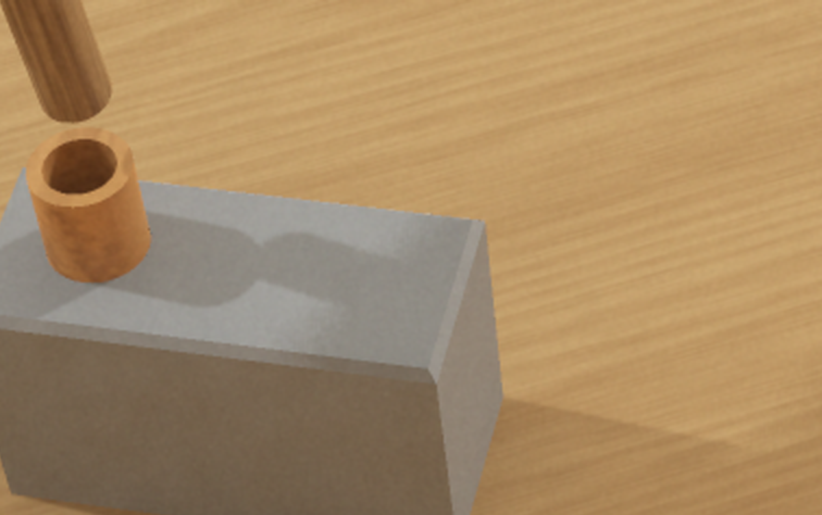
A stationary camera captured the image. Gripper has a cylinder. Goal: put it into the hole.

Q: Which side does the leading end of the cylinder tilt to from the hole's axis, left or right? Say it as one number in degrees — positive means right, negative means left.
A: 4.9
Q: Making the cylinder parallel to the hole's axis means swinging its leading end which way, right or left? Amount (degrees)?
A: 4.9° left
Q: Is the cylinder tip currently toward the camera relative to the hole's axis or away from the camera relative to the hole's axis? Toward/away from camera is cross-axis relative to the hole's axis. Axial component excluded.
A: away
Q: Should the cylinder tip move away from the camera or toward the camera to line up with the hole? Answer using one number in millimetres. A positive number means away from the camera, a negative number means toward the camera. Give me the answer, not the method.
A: -3.3
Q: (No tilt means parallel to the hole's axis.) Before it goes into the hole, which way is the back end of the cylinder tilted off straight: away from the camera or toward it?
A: The back end is tilted 5.1° toward the camera.
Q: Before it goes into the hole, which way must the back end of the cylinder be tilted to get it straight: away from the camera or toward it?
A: The back end must be tilted 5.1° away from the camera.
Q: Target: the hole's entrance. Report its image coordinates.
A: (79, 166)
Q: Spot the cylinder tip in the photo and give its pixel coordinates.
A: (75, 93)
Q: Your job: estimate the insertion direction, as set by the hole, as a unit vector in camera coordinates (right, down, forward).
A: [0.08, 0.58, 0.81]
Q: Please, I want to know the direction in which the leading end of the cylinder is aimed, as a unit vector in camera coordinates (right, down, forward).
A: [0.14, 0.48, 0.86]
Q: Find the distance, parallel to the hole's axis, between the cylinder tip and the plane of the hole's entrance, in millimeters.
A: 8.8 mm
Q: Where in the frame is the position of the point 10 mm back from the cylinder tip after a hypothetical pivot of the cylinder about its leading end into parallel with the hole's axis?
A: (61, 33)
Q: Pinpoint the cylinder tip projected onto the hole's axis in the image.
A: (66, 115)
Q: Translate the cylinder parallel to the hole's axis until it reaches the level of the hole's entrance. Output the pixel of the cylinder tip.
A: (88, 144)
